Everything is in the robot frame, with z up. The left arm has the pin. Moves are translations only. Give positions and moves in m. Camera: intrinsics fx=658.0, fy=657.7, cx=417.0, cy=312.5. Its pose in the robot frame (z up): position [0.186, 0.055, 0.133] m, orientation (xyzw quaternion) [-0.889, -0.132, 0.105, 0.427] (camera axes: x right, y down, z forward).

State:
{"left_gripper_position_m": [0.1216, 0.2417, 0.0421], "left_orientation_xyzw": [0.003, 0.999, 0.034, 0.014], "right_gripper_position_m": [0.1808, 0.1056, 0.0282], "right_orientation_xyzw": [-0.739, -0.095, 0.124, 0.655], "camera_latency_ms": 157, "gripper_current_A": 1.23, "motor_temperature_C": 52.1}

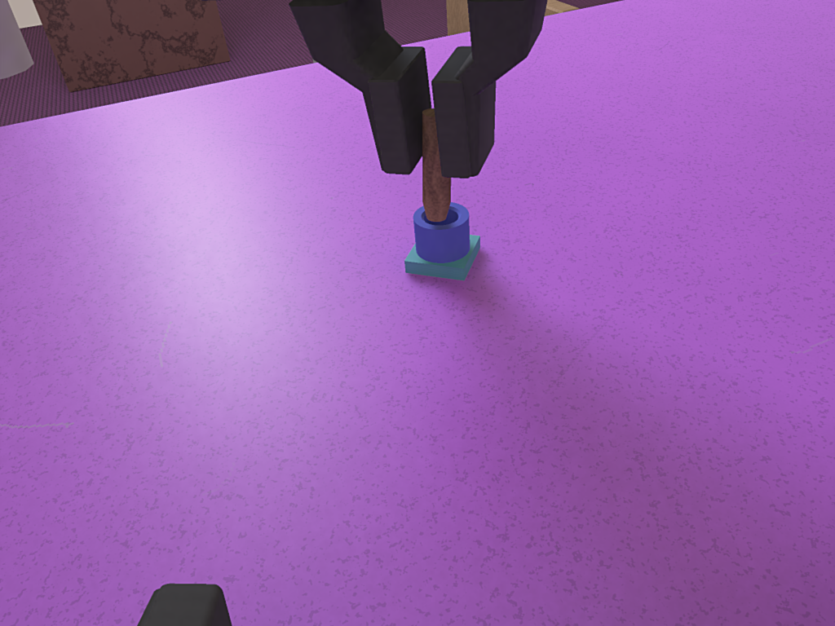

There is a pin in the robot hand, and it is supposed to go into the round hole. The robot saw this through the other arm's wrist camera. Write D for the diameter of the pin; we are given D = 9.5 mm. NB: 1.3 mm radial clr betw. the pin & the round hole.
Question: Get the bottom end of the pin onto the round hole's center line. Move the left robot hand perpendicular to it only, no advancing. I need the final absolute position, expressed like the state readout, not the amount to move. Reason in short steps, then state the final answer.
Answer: Now at [0.1216, 0.2417, 0.0421]
Move by [0.0000, 0.0048, 0.0000]
x: 0.1216 + 0.0000 = 0.1216
y: 0.2417 + 0.0048 = 0.2465
z: 0.0421 + 0.0000 = 0.0421
=> [0.1216, 0.2465, 0.0421]

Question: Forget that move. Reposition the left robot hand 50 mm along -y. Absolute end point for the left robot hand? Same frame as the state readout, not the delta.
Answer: [0.1216, 0.1917, 0.0421]

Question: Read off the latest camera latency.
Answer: 157 ms
